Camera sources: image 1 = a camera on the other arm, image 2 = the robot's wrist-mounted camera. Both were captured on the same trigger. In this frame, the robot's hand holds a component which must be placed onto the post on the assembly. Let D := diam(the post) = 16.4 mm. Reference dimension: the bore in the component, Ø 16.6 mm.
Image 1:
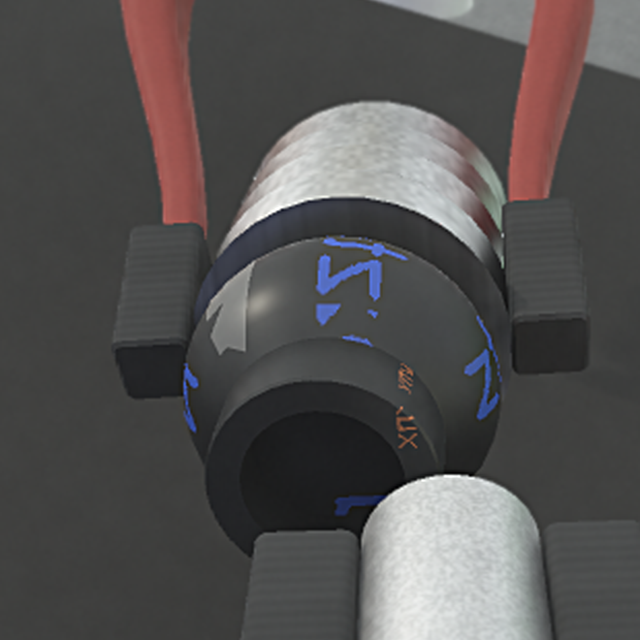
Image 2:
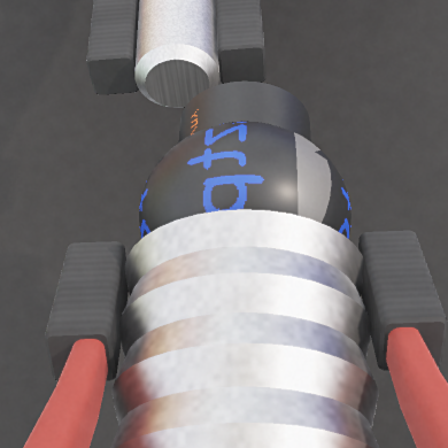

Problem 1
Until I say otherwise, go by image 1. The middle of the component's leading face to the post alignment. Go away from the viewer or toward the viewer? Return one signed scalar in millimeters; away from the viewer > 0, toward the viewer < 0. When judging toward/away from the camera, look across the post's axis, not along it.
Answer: -2.2
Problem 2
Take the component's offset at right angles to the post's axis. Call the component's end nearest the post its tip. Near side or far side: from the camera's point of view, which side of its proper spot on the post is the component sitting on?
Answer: Far side
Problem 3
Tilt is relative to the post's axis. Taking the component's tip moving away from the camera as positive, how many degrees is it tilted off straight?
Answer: -4.4°
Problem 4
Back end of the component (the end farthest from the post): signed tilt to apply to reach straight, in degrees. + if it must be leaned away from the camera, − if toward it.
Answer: -4.4°
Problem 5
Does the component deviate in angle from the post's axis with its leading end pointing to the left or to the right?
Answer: left
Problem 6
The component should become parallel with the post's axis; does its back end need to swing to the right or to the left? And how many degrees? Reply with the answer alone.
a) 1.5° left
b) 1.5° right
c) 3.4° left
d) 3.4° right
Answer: c
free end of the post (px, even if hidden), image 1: (449, 536)
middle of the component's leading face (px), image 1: (322, 485)
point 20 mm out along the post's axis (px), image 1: (445, 421)
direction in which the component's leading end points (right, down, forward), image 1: [-0.04, 0.47, -0.88]
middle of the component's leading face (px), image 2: (244, 124)
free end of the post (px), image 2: (177, 84)
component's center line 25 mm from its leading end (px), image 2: (244, 240)
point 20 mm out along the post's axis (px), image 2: (176, 160)
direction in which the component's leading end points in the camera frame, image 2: [0.01, -0.81, 0.59]
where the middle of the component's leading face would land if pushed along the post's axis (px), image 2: (242, 84)
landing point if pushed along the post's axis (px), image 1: (317, 552)
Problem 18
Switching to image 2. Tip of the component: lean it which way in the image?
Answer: Left
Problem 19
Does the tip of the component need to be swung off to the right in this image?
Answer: No.
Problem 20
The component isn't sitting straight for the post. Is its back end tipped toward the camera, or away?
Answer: Away
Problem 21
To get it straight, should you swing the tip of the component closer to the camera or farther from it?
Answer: farther
